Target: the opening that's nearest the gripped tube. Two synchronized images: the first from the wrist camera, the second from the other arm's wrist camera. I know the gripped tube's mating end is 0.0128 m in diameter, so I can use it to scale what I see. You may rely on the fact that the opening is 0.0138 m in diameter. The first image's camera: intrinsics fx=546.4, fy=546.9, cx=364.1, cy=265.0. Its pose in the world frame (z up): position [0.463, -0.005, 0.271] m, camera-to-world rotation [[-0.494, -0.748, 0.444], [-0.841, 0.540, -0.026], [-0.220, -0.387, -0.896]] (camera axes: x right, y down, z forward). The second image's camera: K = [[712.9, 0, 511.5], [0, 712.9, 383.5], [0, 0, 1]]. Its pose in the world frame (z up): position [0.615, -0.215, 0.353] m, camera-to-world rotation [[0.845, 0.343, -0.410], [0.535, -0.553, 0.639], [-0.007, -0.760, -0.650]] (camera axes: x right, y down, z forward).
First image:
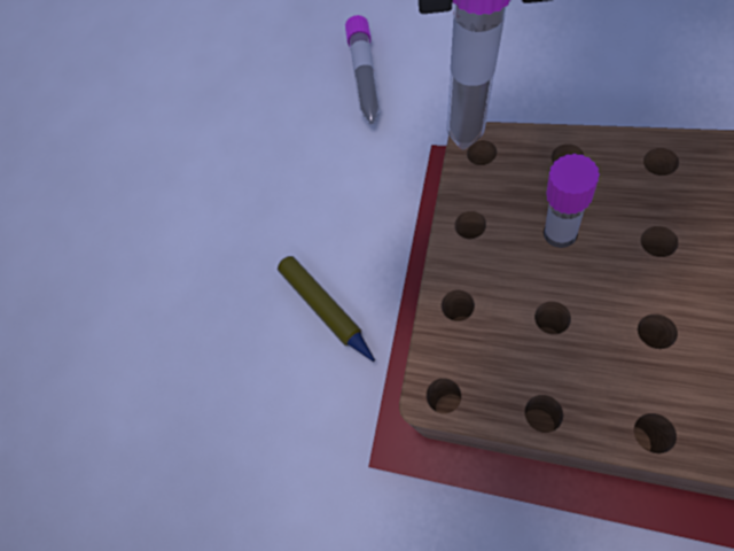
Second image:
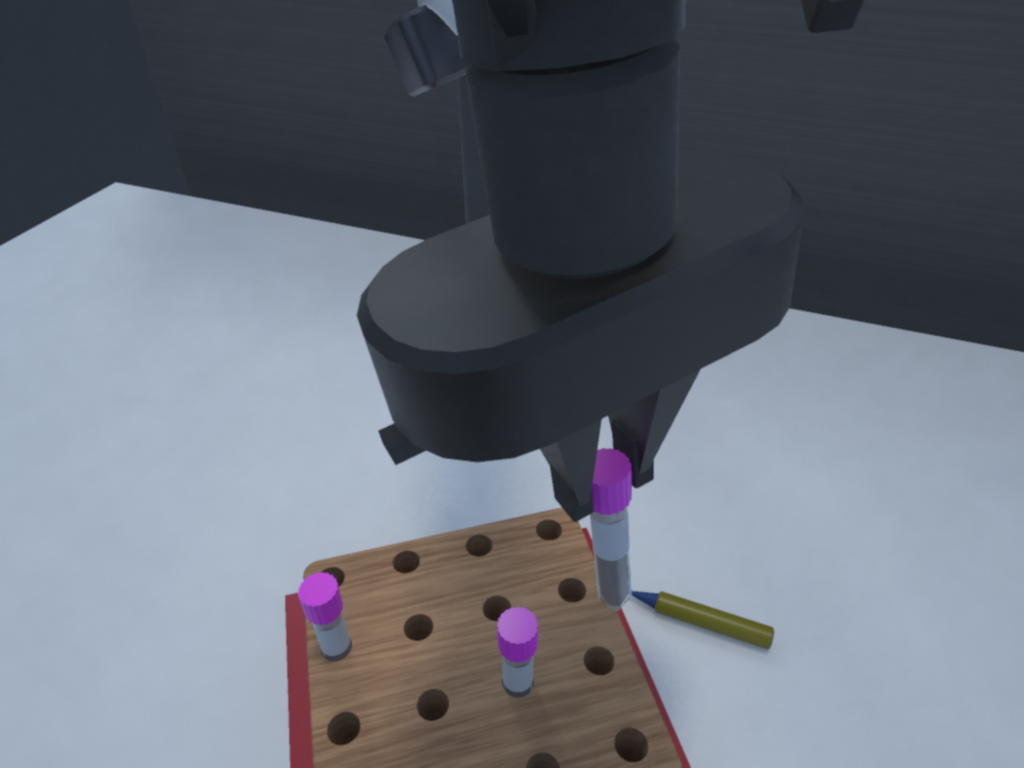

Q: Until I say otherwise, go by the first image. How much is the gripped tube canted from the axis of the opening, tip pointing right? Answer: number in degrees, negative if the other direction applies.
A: -7
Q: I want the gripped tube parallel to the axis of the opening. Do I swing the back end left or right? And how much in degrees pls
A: left, 7 deg
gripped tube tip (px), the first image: (463, 145)
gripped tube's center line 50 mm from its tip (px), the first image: (475, 44)
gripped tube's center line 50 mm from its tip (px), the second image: (610, 529)
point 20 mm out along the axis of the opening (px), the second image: (602, 636)
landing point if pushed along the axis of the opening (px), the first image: (470, 213)
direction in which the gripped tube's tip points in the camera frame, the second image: [0.14, 0.74, 0.65]
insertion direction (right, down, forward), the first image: [0.22, 0.39, 0.90]
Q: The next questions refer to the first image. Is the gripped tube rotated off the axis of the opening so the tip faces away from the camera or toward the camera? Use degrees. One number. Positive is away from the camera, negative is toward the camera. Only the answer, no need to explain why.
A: 3
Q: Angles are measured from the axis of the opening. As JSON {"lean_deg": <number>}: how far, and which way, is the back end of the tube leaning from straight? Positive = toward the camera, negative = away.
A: {"lean_deg": 3}
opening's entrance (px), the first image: (470, 224)
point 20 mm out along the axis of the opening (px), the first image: (468, 202)
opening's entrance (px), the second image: (599, 660)
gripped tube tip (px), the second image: (615, 607)
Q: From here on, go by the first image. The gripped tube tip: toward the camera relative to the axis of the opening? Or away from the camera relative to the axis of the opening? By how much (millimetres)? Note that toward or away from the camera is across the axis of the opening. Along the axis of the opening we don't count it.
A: away, 5.8 mm
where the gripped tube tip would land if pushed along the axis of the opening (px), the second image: (605, 672)
